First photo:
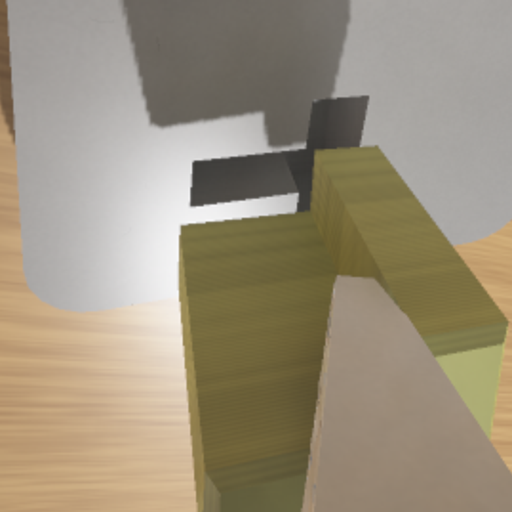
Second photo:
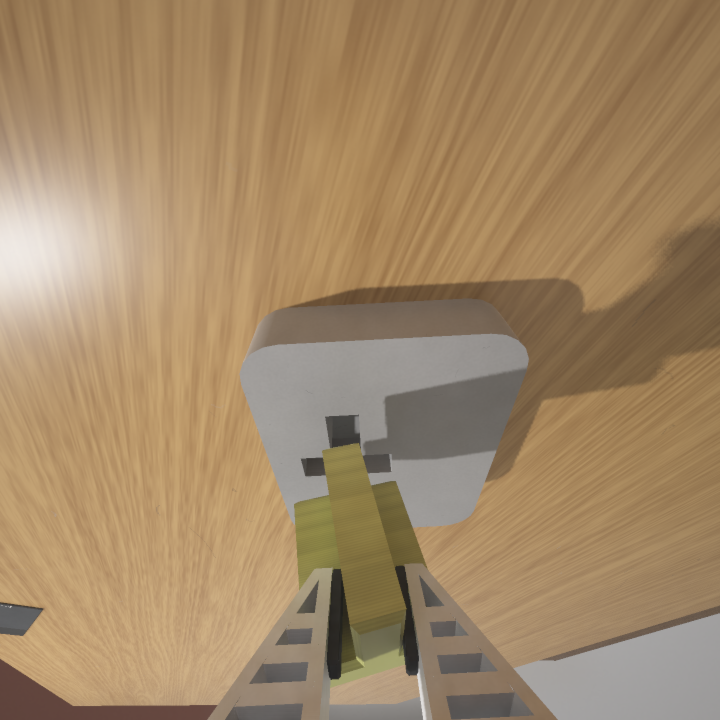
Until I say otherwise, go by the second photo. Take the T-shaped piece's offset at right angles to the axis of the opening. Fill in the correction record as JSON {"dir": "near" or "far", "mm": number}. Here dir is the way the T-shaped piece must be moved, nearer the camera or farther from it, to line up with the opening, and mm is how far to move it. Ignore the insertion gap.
{"dir": "far", "mm": 3.5}
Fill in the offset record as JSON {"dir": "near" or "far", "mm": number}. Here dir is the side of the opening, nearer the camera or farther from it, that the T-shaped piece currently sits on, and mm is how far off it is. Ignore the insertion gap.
{"dir": "near", "mm": 3.5}
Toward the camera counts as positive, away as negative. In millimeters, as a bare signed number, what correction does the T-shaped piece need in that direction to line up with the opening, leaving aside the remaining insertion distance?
-3.5
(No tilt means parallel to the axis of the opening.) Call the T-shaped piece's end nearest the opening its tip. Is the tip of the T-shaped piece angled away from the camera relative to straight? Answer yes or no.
yes
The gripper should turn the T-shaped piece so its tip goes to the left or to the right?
So the tip goes to the right.
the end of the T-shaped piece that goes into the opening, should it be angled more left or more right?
right
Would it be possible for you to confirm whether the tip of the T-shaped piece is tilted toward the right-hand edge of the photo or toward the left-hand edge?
It is tilted toward the left-hand edge.
